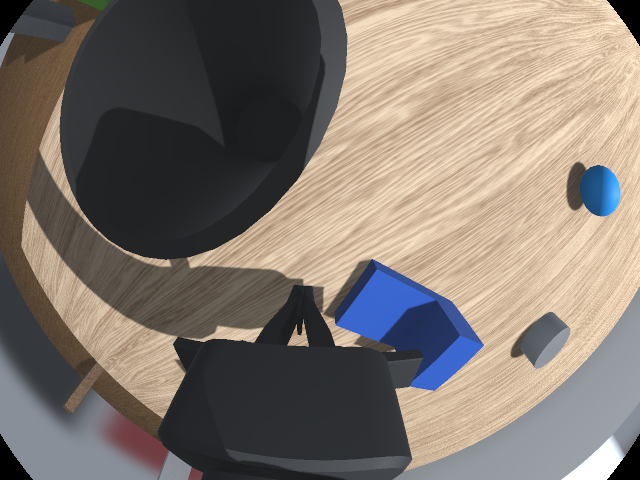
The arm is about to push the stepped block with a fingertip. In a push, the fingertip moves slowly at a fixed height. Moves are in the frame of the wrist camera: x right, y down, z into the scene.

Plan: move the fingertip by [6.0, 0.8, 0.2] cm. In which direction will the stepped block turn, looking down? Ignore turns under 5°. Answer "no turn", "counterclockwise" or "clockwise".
clockwise
